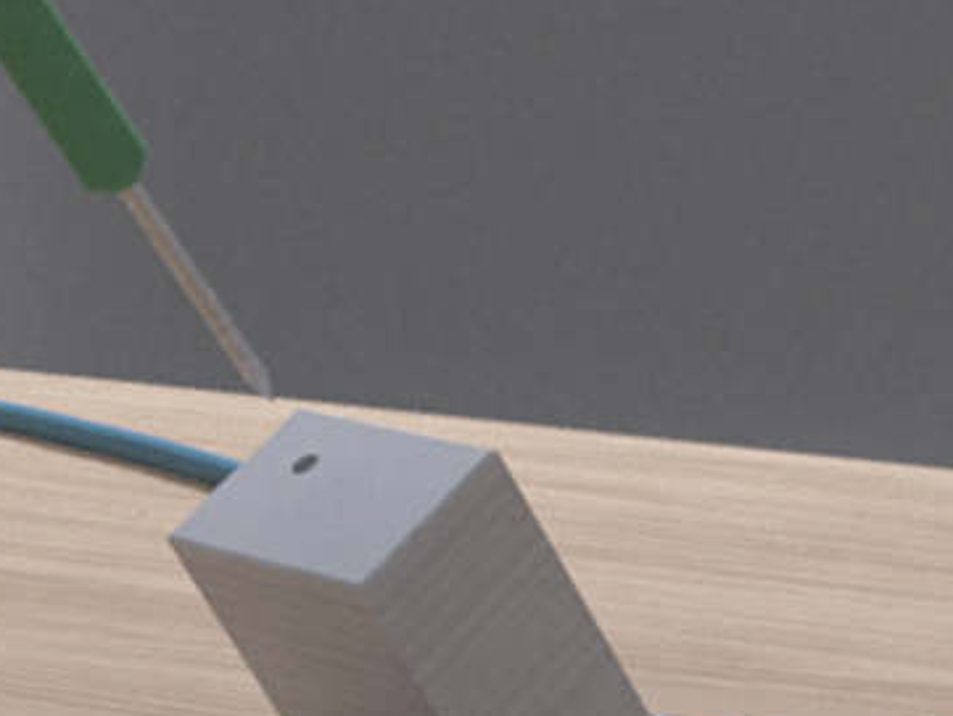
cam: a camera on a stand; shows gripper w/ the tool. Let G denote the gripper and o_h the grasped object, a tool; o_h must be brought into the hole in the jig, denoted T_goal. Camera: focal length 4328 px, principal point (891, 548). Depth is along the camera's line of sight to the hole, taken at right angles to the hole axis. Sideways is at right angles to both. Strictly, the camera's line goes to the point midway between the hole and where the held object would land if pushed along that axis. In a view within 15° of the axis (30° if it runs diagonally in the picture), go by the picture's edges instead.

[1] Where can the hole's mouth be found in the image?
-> (304, 464)

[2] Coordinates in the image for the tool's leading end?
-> (273, 402)

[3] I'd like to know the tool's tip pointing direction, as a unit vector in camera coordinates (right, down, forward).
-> [0.46, 0.76, 0.46]

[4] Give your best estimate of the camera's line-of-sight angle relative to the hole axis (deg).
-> 60°

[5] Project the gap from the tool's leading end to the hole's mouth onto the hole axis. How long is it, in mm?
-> 8.2 mm

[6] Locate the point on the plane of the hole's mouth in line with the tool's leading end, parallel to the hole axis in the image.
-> (309, 460)

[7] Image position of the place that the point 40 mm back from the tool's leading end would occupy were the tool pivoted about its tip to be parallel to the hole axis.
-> (87, 95)

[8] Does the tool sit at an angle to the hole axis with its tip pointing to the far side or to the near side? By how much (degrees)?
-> Near side, 7°

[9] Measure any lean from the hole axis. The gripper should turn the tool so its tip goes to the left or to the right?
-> So the tip goes to the left.

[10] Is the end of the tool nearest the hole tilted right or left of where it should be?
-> right

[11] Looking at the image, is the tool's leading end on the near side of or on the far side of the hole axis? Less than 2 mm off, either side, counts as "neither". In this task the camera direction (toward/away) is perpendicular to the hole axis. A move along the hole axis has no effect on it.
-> neither
